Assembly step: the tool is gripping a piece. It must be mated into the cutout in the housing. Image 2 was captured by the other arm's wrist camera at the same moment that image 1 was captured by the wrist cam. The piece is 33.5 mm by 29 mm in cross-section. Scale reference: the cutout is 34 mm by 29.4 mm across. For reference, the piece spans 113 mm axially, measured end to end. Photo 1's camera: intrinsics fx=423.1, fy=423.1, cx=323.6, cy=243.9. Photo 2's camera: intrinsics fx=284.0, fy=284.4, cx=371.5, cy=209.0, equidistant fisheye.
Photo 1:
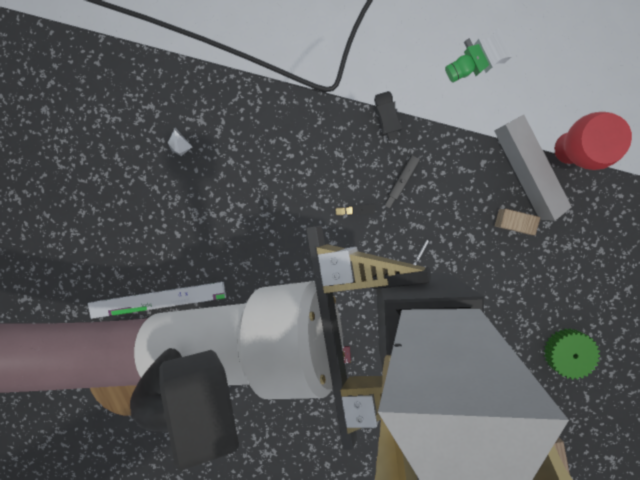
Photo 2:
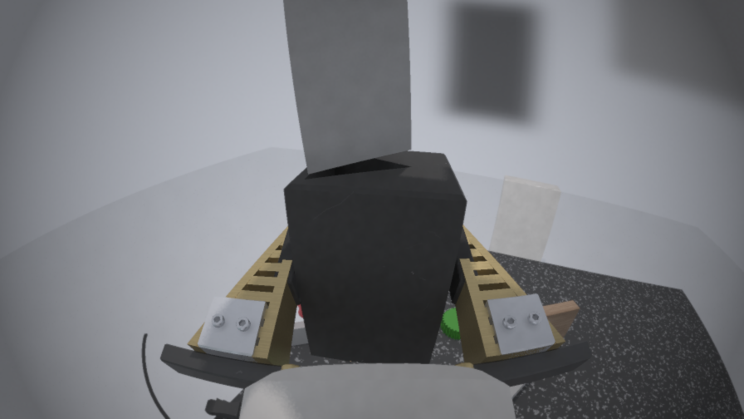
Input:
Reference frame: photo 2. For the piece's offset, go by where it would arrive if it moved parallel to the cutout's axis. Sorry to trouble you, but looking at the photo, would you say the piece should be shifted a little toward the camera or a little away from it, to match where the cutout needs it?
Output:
toward
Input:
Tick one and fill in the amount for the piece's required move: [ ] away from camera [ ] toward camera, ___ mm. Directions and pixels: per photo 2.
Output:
Toward camera, 3 mm
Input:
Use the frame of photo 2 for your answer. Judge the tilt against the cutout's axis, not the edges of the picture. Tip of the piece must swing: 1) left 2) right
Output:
1
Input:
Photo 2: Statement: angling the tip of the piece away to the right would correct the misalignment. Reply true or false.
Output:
false
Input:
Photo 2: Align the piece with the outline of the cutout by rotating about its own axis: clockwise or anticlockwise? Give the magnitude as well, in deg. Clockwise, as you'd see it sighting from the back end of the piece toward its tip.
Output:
Clockwise, 0.5 deg
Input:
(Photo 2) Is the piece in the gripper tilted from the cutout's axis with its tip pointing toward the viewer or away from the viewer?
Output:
Away
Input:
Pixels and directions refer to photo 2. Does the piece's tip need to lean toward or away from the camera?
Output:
It needs to lean toward the camera.
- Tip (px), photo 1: [441, 331]
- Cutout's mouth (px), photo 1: [433, 329]
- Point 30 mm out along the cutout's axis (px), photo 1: [448, 351]
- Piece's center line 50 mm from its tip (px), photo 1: [448, 365]
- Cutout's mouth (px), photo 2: [350, 163]
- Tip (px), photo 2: [351, 150]
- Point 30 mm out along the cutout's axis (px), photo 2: [351, 68]
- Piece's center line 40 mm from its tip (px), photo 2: [340, 25]
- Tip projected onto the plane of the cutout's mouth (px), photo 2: [351, 161]
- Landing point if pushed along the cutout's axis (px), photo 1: [439, 328]
